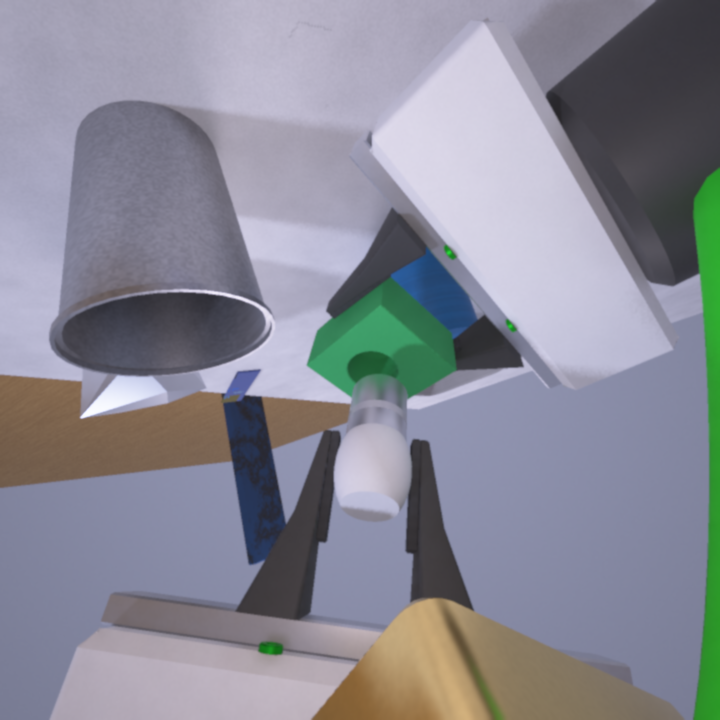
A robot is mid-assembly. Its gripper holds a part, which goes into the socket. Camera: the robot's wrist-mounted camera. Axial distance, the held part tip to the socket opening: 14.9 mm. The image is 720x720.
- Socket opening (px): (372, 371)
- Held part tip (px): (380, 392)
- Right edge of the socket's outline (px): (397, 373)
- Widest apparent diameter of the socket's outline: 51 px
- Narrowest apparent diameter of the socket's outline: 37 px
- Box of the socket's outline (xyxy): [347, 351, 397, 388]
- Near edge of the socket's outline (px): (374, 352)
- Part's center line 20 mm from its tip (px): (375, 444)
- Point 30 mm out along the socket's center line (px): (364, 440)
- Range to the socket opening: 13.8 cm
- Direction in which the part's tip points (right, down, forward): [0.11, -0.65, 0.75]
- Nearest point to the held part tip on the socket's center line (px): (368, 402)
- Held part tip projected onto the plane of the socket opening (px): (382, 361)
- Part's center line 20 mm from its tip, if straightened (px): (375, 444)
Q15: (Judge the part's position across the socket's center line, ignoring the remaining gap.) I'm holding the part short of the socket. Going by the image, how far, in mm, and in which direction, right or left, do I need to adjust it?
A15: 3.2 mm, left
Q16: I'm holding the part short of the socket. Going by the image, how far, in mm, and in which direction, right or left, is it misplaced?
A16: 3.2 mm, right
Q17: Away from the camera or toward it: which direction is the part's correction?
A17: Away from the camera.
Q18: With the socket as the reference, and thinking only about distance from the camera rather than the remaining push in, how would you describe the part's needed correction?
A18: Further from the camera
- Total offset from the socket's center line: 5.9 mm
